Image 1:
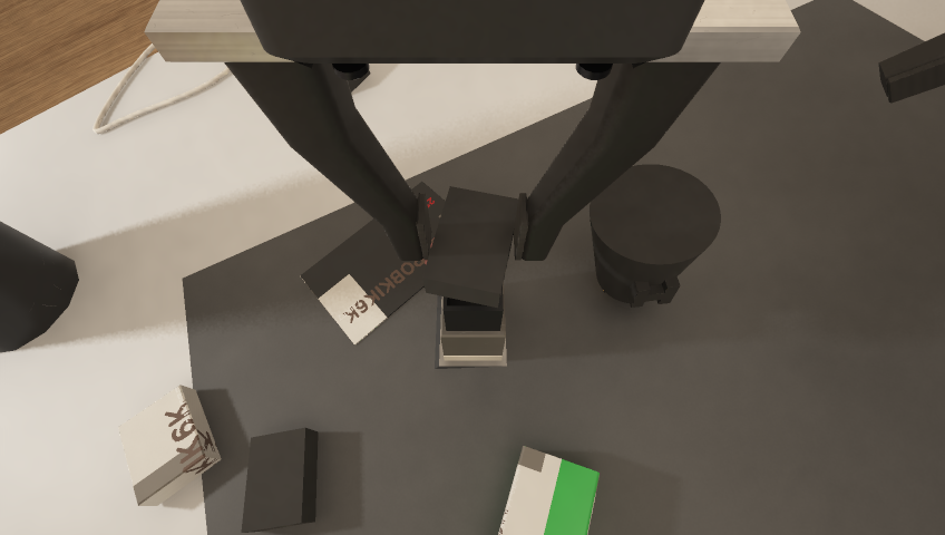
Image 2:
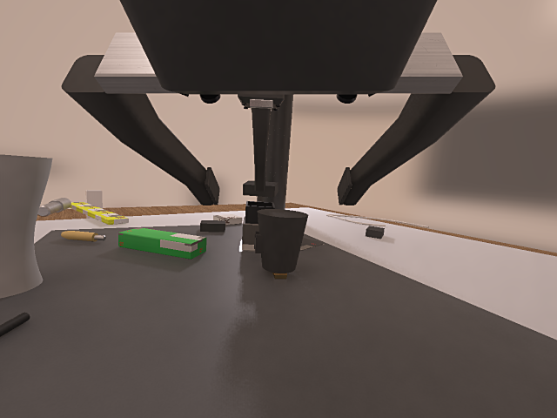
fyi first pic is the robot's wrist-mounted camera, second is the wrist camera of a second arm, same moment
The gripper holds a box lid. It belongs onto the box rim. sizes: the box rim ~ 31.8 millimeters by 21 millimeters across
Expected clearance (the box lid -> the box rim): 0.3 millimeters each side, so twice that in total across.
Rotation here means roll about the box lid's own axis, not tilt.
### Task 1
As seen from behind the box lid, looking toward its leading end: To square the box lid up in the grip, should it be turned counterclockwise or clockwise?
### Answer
Counterclockwise

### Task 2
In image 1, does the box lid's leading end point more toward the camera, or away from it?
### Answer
Away

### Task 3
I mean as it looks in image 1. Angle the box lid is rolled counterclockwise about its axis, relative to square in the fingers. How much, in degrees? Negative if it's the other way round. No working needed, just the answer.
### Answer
-13

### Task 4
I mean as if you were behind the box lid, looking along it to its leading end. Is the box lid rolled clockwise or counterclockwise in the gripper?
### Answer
Clockwise

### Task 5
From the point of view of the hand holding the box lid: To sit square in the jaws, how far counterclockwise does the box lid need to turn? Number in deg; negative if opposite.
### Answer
13
